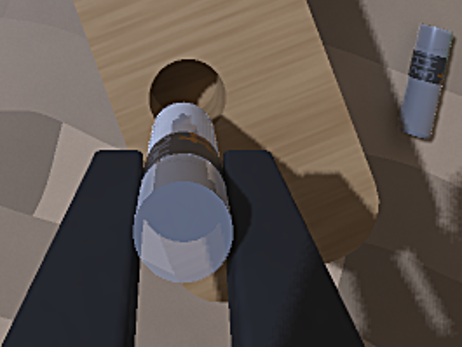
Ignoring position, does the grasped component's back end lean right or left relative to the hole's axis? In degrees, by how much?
left, 3°
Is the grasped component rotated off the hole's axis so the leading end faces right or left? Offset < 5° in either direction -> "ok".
ok
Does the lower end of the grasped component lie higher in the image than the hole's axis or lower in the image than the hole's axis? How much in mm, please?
lower, 4.3 mm
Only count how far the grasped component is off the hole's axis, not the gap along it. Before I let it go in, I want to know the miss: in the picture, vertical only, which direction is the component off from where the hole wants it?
Down
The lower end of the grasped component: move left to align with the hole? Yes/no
no
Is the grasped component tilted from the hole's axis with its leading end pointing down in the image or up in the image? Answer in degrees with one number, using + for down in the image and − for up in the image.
0
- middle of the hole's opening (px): [187, 97]
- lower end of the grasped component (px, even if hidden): [183, 132]
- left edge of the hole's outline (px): [148, 98]
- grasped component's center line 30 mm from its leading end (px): [183, 202]
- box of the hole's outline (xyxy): [148, 58, 225, 136]
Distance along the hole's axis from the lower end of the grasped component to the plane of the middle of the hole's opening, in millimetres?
Hard to tell when looking along the axis: probably 0 to 12 mm. A side view would help.
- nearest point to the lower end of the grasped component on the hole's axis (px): [190, 108]
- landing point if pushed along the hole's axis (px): [181, 119]
